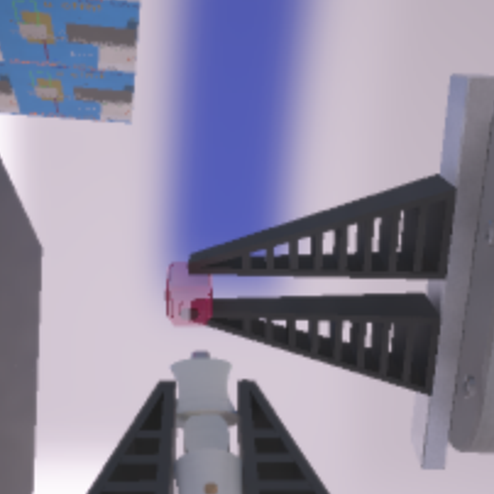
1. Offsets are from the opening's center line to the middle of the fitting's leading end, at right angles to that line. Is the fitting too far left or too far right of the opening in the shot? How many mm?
Right, 2.3 mm

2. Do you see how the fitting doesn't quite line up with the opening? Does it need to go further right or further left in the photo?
It needs to go further left.
